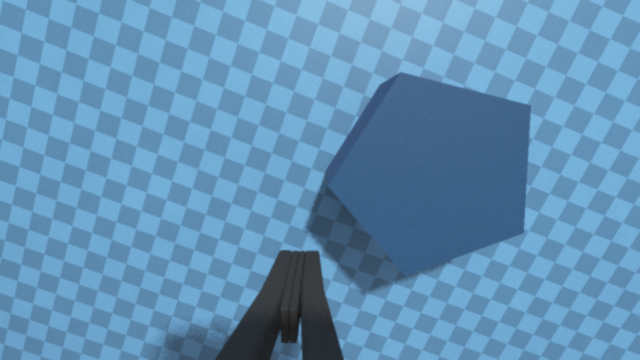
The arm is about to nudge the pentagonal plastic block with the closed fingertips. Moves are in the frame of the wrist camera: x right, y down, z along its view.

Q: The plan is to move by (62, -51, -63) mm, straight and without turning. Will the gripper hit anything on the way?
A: Yes.
